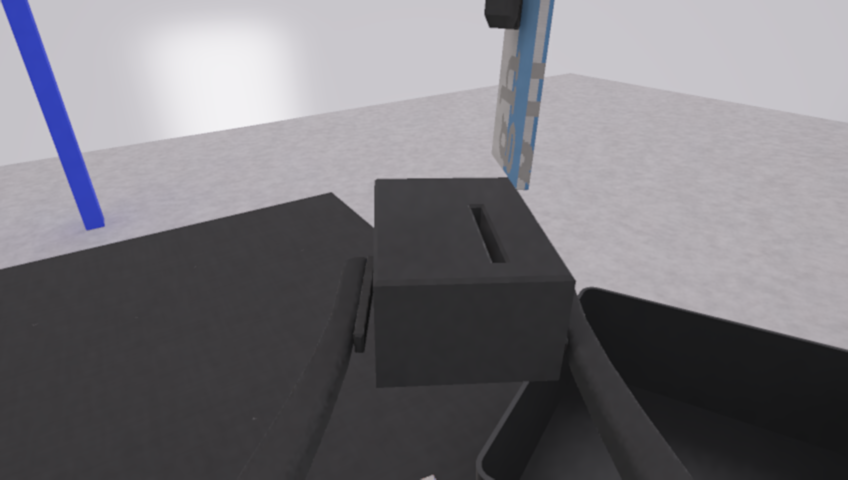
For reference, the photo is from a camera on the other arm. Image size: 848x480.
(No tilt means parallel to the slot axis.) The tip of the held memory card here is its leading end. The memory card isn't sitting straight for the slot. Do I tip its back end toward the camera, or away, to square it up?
Toward

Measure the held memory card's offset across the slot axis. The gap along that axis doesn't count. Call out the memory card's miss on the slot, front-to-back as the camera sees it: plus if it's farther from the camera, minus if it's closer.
+3.7 mm

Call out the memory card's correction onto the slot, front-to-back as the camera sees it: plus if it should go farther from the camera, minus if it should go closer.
-3.7 mm

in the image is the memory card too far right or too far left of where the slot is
too far right
